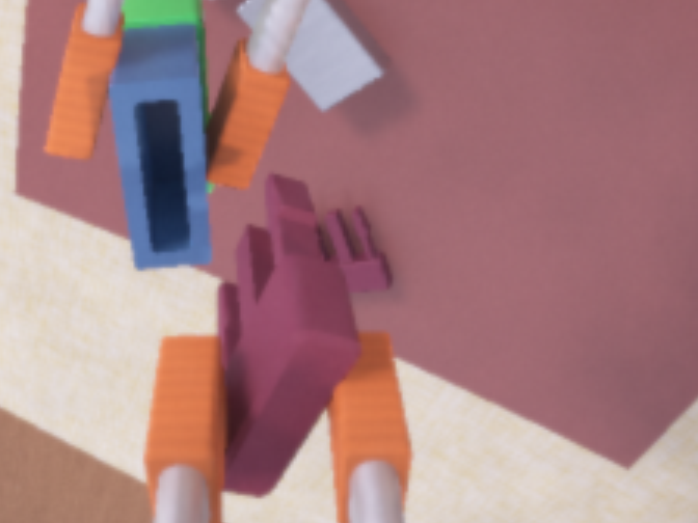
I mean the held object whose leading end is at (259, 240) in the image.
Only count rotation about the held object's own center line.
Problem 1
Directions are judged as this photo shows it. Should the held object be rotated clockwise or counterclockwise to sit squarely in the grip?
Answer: Counterclockwise
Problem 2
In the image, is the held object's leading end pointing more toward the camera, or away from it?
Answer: Away
